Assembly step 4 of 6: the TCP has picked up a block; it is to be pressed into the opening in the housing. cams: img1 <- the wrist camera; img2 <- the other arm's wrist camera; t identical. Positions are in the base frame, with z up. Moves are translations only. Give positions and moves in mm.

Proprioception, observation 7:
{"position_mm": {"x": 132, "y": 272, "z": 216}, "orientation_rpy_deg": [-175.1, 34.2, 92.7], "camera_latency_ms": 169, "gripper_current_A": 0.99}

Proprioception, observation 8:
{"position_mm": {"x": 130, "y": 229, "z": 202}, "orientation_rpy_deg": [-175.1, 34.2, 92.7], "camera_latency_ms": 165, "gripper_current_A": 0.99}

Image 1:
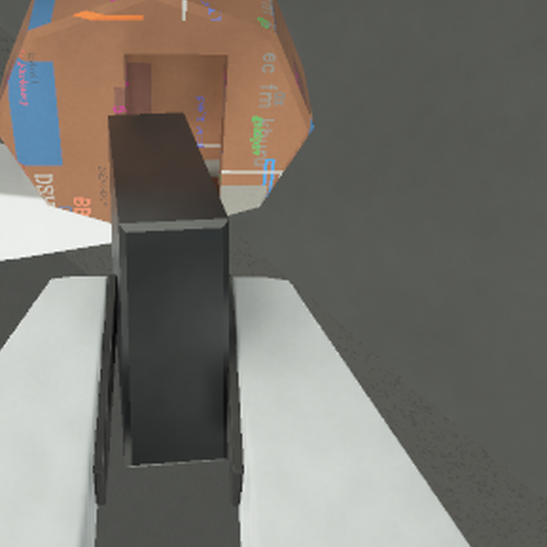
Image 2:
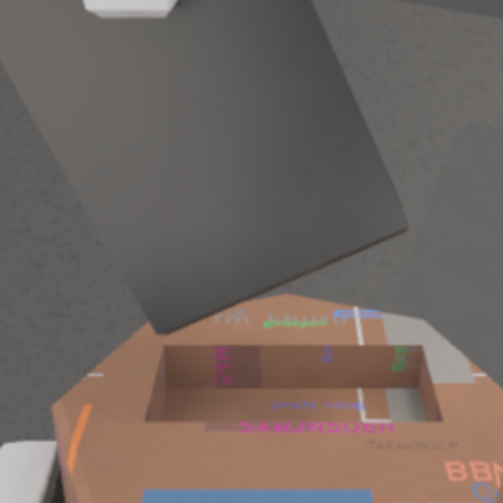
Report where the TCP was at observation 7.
{"x": 132, "y": 272, "z": 216}
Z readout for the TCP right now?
202
